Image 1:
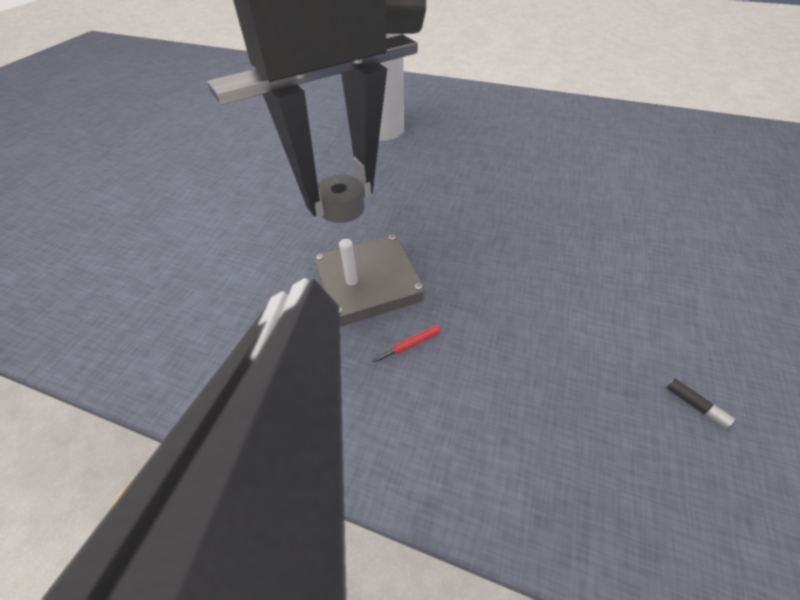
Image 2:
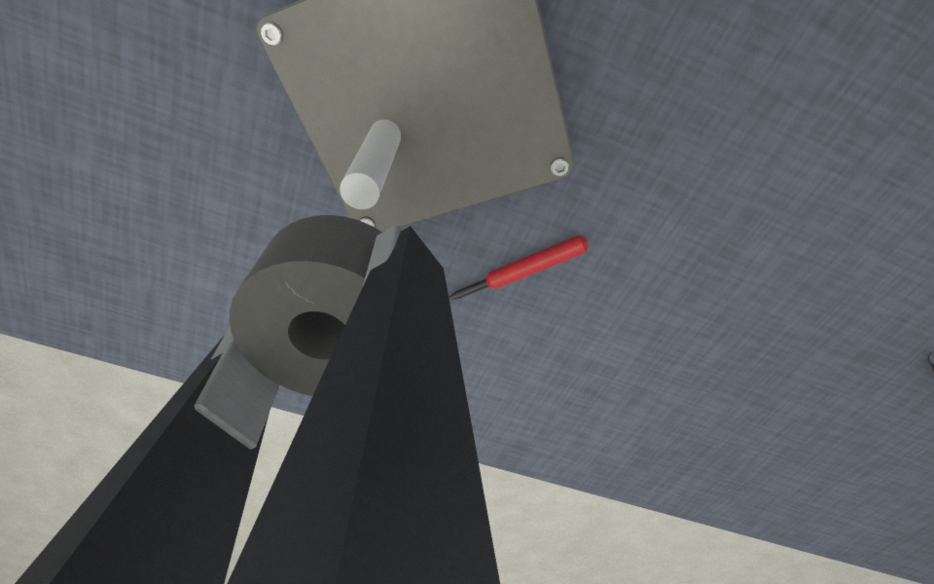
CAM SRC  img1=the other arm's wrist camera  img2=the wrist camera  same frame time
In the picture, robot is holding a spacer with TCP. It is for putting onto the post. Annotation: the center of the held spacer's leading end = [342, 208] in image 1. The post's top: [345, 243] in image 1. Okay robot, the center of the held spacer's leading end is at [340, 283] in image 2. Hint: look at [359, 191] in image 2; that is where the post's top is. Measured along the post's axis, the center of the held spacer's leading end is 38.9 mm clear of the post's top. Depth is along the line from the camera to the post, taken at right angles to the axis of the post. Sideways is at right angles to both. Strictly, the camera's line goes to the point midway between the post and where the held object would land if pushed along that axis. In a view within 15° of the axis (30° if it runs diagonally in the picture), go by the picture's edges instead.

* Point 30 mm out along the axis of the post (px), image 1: [340, 214]
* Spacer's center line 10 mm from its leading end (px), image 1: [340, 197]
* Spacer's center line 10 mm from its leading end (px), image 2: [329, 311]
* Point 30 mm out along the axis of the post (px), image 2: [334, 246]
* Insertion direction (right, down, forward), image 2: [0.02, -0.57, 0.82]
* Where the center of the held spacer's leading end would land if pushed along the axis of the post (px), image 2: [371, 205]
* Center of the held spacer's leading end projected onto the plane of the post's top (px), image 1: [348, 246]
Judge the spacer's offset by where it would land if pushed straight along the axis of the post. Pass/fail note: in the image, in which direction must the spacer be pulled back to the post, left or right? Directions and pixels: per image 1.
Left
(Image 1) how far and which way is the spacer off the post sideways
2.0 mm right
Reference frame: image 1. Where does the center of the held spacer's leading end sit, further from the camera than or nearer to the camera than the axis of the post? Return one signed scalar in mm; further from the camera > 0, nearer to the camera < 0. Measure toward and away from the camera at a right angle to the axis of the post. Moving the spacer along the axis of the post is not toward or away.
-4.6
